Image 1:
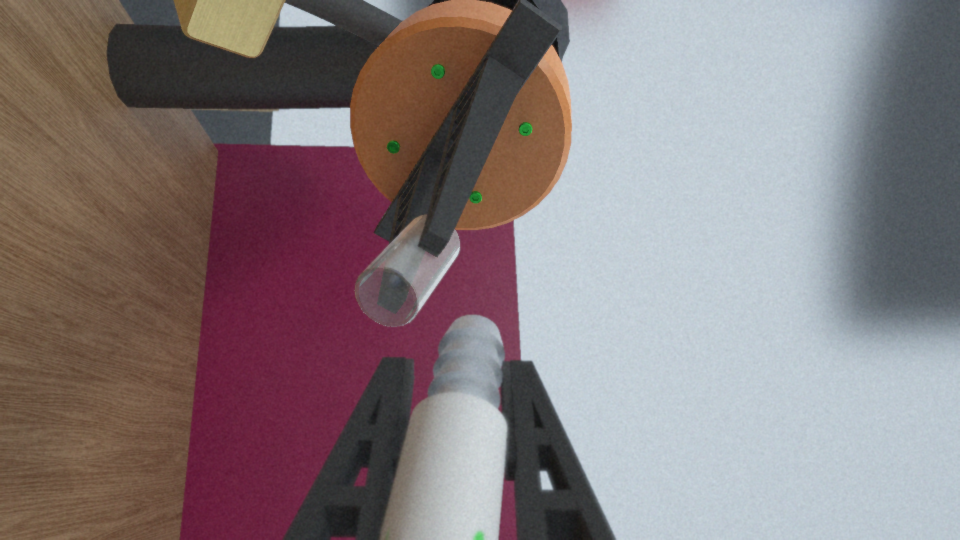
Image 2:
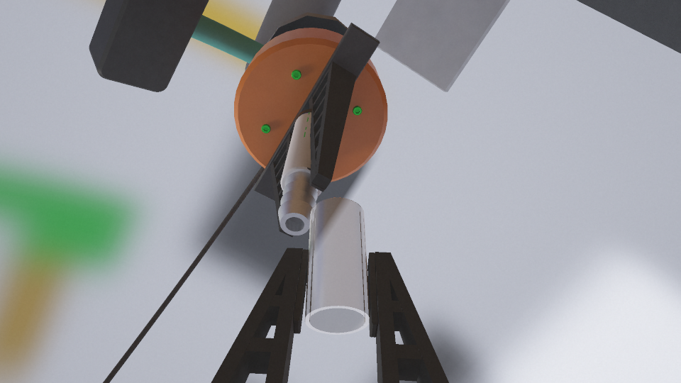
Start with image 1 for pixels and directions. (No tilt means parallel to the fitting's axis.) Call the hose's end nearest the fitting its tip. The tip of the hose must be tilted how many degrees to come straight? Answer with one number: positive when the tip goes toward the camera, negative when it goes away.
-5.9°
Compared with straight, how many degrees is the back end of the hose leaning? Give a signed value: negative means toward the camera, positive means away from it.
+5.9°
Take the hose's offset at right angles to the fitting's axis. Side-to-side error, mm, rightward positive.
-21 mm
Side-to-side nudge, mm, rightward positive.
21 mm
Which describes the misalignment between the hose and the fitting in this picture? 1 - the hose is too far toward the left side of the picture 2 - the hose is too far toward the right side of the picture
1
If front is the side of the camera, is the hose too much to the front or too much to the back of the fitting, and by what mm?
Too much to the back, 9 mm.
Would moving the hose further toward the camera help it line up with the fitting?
Yes
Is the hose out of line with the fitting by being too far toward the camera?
No
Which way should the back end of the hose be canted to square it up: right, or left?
It should be canted left.
